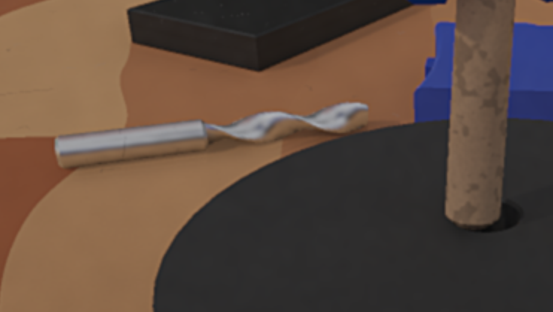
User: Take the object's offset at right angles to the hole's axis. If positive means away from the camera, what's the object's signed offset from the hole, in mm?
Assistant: -3 mm
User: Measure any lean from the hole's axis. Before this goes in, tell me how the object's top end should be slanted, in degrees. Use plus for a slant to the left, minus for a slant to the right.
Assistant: +3°
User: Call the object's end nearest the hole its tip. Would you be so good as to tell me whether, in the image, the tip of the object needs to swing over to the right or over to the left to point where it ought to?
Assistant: It needs to swing 3° over to the right.
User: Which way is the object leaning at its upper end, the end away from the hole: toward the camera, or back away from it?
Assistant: Back away from it
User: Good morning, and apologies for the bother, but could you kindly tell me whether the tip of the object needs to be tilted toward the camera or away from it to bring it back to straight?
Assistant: Away
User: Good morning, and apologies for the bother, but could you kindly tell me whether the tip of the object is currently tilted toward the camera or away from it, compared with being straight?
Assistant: Toward
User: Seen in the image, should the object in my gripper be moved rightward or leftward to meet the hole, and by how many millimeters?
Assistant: Rightward, 2 mm
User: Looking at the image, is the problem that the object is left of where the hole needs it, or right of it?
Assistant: It's left of it.
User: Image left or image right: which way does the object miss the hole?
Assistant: Image left
